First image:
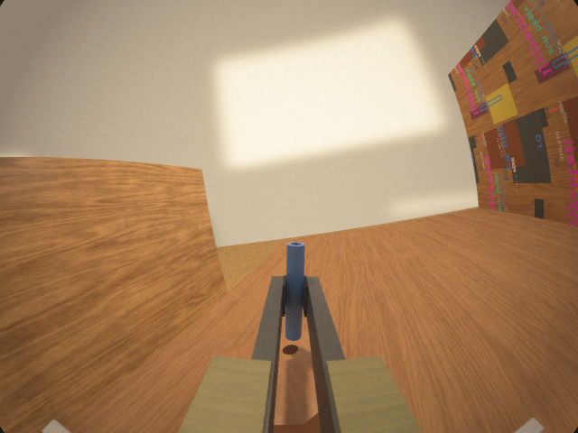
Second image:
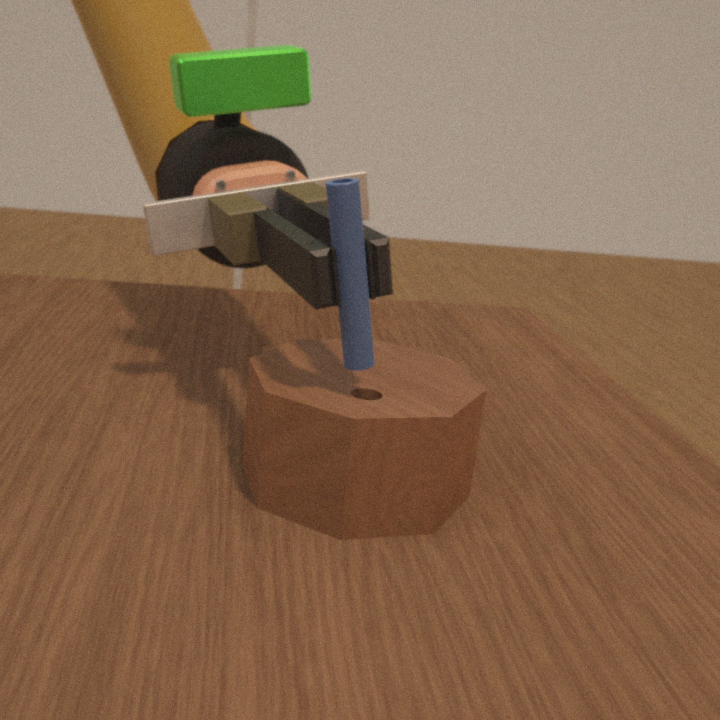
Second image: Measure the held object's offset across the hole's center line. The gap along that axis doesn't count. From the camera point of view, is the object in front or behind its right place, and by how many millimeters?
In front, 2 mm
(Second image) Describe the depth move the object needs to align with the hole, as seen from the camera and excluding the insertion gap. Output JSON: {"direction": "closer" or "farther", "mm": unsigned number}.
{"direction": "farther", "mm": 2}
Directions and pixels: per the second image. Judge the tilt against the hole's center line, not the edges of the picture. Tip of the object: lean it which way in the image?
Left
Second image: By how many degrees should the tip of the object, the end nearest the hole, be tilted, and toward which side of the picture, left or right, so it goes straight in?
11° to the left
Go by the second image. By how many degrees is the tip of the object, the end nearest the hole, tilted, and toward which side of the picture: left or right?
11° to the right
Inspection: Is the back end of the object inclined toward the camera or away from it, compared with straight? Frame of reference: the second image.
The back end is inclined 4° toward the camera.
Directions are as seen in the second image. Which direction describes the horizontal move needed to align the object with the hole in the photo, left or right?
Right
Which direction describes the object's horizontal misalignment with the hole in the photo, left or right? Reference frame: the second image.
Left
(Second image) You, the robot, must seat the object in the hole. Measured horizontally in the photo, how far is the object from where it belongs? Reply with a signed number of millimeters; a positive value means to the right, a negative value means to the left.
-4 mm
